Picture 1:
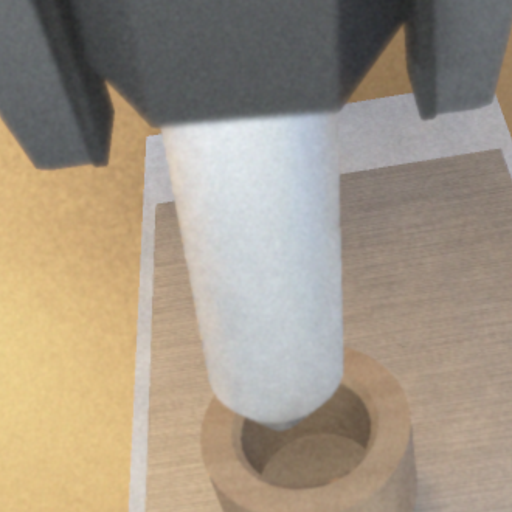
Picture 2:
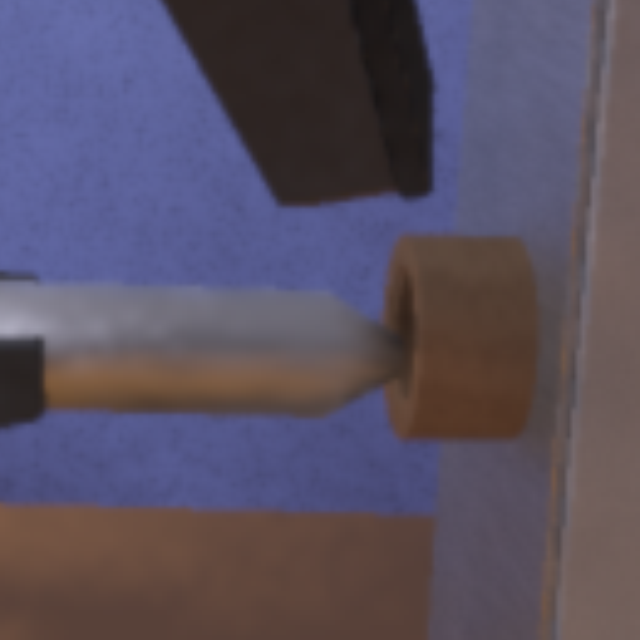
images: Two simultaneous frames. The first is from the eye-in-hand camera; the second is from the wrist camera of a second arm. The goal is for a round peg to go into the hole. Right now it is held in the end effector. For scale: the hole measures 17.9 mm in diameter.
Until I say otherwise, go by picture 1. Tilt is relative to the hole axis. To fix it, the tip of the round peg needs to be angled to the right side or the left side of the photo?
It needs to be angled to the right side.
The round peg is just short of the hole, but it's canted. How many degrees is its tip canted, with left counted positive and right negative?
+5°
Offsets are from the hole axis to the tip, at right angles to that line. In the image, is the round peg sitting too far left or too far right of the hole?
Left
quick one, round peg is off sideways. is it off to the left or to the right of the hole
to the left
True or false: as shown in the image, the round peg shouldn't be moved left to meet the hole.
True
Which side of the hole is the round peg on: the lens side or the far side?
the far side
